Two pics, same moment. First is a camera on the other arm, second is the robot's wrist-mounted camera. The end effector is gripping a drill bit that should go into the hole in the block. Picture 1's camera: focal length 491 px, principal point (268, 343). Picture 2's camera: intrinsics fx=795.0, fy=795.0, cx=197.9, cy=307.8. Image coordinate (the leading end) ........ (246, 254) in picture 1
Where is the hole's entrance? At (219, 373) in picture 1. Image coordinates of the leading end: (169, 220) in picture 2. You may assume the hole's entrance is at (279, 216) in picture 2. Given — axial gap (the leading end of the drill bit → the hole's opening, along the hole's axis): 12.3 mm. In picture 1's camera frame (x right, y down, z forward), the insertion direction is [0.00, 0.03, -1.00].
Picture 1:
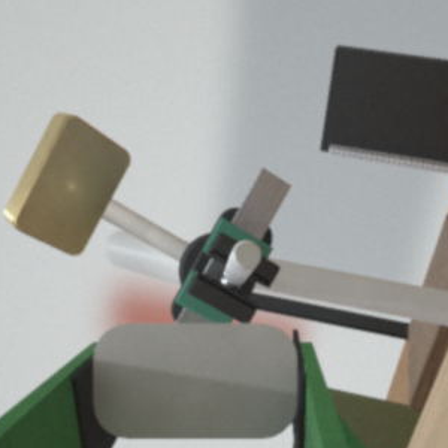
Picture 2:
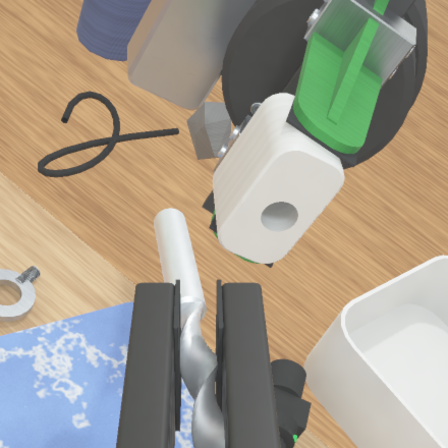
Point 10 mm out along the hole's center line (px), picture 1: (223, 369)
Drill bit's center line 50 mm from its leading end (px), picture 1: (232, 279)
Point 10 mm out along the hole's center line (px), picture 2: (284, 242)
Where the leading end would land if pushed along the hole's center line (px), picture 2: (168, 189)
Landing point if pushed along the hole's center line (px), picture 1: (244, 246)
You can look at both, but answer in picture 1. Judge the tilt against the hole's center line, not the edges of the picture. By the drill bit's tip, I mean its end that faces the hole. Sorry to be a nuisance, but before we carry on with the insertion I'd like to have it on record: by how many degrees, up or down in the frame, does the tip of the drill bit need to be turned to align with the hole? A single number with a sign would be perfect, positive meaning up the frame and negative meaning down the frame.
-1.7°
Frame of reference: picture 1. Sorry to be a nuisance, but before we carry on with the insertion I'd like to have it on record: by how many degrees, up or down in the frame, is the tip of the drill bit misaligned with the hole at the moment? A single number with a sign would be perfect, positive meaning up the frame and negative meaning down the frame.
+1.7°
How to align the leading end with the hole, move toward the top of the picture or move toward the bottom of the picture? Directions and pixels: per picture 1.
Down
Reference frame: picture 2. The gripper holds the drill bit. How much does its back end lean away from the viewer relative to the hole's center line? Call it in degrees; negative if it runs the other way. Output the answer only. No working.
-5.6
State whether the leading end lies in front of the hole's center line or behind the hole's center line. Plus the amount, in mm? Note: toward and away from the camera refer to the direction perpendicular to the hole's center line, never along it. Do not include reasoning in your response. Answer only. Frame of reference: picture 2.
In front, 12 mm
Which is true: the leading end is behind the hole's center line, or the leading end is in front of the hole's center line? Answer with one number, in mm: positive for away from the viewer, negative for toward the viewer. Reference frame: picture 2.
-12
